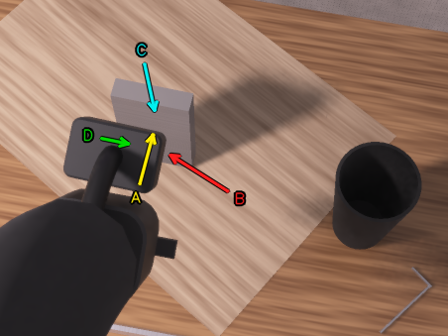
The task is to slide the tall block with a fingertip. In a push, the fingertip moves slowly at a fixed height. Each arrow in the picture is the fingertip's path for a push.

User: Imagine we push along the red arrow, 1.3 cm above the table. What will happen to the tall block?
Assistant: It slides, and turns counterclockwise by about 15° (seen from above).
